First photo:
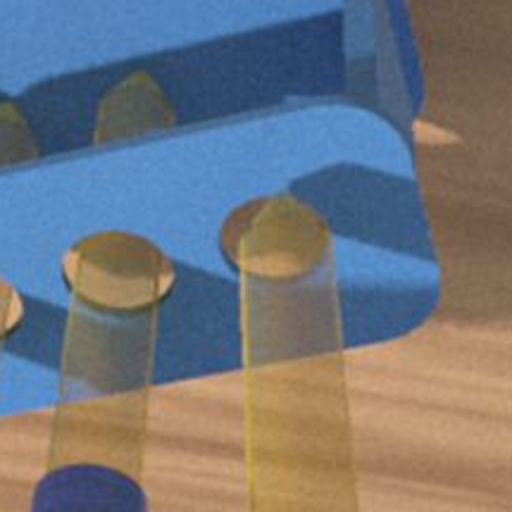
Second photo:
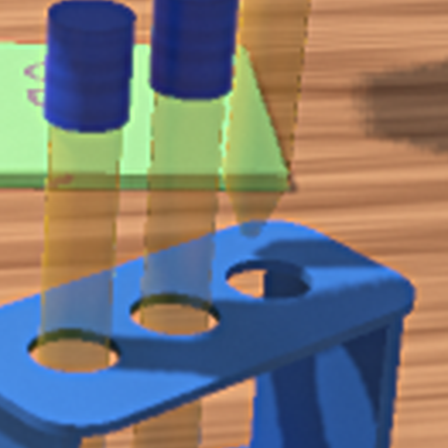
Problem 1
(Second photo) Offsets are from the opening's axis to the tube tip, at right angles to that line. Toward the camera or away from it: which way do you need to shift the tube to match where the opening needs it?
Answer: Toward
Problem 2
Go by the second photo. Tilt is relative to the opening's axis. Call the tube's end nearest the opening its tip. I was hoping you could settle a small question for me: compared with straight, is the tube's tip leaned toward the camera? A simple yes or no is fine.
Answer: Yes
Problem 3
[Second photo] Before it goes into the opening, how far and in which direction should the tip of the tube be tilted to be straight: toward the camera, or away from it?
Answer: 3° away from the camera
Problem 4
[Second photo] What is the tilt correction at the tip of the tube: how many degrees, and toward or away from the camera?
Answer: 3° away from the camera
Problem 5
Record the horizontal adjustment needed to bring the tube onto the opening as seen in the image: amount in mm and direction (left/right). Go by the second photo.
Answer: 3.0 mm right
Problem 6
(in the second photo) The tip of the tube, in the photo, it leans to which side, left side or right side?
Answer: left
